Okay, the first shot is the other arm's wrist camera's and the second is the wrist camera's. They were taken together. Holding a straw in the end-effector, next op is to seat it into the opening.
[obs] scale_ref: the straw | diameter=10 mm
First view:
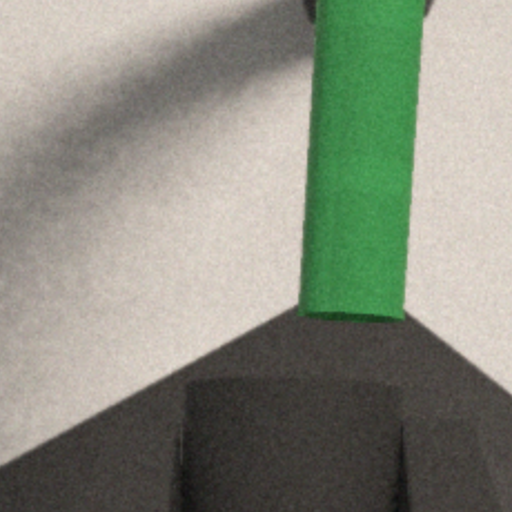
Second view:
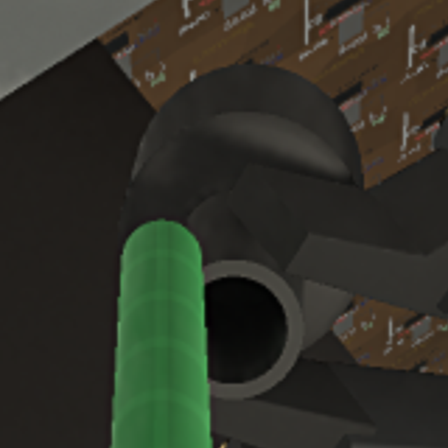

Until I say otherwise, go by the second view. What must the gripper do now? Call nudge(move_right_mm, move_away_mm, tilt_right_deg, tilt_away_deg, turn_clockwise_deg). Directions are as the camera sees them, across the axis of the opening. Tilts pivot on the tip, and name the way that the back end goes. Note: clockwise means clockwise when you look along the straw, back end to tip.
nudge(10.4, 10.2, -4, 1, 0)

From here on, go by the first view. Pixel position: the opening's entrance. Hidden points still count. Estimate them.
(293, 388)

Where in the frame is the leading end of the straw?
(350, 317)

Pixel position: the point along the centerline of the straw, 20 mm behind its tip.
(364, 100)

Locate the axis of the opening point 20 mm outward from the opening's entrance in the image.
(298, 150)

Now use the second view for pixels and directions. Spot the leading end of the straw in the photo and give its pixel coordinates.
(161, 261)

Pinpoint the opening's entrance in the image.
(233, 331)

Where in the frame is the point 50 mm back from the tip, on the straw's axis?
(161, 419)

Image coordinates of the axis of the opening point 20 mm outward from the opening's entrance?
(227, 389)

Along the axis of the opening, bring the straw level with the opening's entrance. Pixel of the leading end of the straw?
(165, 241)

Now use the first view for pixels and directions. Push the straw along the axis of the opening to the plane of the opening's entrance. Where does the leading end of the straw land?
(348, 403)
